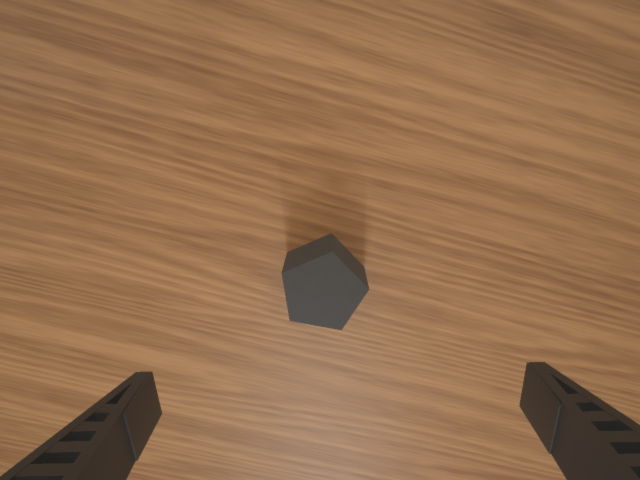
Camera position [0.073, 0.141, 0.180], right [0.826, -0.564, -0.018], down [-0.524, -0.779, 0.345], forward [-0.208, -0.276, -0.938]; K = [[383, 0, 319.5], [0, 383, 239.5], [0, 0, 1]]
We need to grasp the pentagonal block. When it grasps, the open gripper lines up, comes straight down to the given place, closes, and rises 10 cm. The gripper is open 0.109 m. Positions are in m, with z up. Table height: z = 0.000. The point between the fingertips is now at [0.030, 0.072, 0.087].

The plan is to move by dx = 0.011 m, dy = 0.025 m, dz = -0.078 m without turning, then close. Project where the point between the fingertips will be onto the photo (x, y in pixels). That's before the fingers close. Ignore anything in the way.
[322, 222]

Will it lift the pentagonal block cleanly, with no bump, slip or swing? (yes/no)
no
